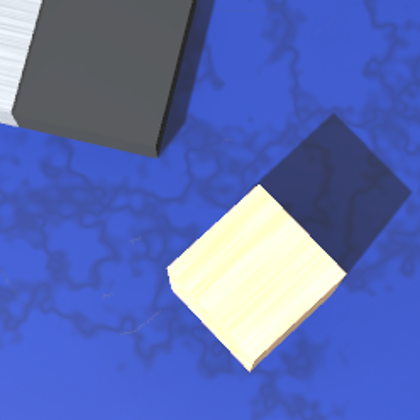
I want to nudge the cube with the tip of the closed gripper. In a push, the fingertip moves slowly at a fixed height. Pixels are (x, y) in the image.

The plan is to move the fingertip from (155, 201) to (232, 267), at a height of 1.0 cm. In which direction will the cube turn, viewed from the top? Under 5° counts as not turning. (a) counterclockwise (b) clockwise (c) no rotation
c
